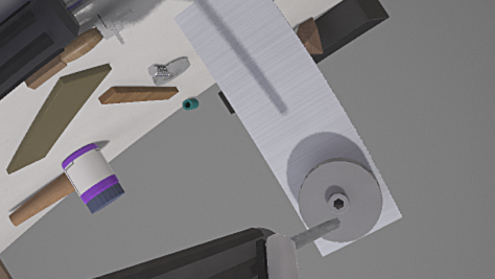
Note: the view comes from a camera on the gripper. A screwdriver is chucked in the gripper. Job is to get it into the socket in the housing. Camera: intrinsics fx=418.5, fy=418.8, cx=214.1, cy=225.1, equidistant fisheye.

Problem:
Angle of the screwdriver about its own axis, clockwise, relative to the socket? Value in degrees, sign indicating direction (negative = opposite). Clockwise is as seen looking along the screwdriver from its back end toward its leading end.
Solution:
16
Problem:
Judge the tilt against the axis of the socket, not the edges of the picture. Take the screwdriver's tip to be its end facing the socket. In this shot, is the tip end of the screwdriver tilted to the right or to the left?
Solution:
It's tilted to the right.
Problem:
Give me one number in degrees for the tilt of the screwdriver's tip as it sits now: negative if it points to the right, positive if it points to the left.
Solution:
-16°
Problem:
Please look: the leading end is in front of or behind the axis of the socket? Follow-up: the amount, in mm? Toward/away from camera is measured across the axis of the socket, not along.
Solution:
behind, 4 mm
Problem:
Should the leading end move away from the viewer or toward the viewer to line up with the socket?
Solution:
toward
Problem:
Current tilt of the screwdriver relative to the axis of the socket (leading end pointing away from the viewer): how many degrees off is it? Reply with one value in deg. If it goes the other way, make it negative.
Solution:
7
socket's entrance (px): (338, 203)
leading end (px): (335, 222)
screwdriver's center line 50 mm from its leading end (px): (298, 241)
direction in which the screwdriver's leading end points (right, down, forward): [0.56, -0.15, 0.81]
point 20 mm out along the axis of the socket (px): (337, 214)
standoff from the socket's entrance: 21 mm
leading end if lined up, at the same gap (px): (337, 214)
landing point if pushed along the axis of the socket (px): (337, 211)
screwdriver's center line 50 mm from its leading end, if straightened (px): (330, 261)
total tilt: 18°
